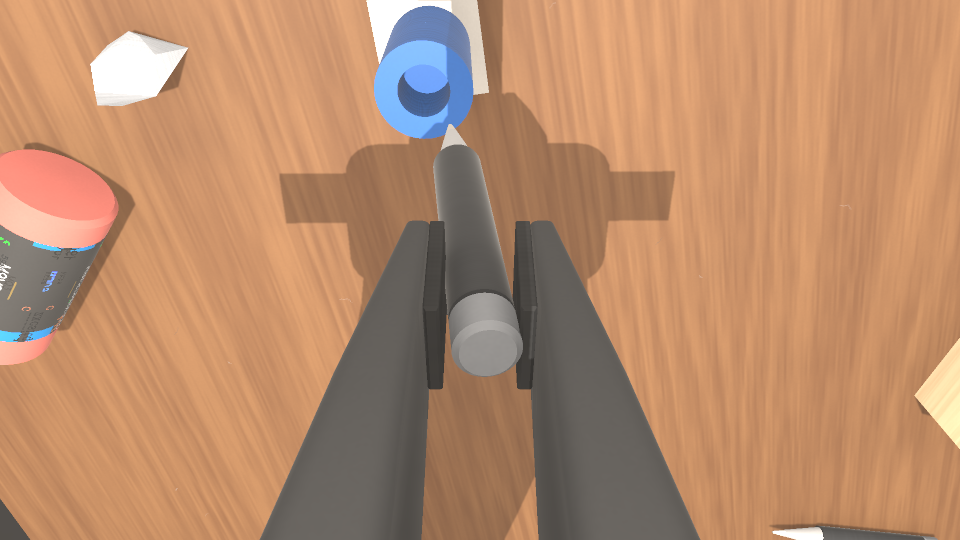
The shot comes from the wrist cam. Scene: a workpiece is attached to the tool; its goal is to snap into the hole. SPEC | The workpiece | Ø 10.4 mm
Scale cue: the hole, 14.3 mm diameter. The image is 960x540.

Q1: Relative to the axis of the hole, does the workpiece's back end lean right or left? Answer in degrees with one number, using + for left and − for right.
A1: -4
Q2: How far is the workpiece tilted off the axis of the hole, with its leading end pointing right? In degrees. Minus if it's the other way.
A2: -4
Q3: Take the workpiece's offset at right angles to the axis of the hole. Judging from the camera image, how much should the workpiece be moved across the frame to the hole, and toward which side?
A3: 7.5 mm toward the left
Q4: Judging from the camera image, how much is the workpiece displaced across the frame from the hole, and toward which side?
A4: 7.5 mm toward the right
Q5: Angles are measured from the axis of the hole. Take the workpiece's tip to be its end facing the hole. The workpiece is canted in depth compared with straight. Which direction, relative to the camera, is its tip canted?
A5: Toward the camera
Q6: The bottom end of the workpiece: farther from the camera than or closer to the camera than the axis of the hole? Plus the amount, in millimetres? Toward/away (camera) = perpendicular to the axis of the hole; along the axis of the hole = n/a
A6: 1.8 mm farther
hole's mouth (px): (423, 91)
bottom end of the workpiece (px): (450, 125)
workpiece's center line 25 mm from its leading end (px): (457, 168)
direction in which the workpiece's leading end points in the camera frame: [-0.10, -0.53, 0.84]
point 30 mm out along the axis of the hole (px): (418, 127)
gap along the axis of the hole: 21.5 mm
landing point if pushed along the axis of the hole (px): (450, 100)
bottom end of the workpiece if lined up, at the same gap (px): (420, 115)
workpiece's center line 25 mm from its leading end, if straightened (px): (449, 163)
